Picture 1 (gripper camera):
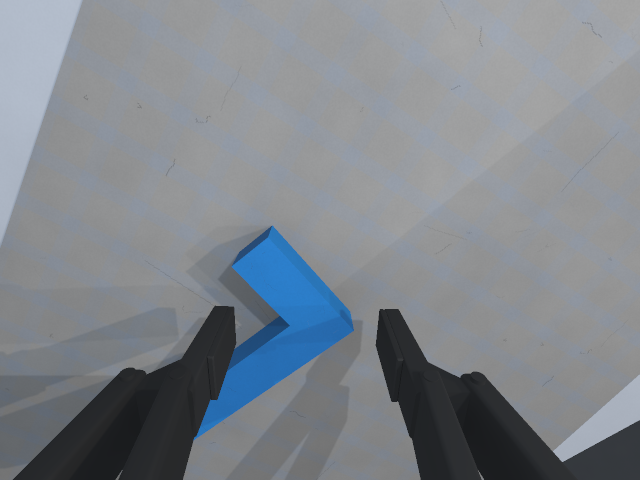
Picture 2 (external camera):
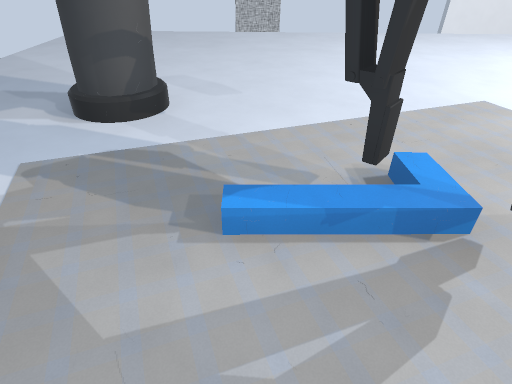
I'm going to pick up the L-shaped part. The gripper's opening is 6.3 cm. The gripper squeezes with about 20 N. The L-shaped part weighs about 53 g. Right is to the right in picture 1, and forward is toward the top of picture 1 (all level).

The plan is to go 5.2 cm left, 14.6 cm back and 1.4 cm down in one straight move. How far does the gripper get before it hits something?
About 5.7 cm
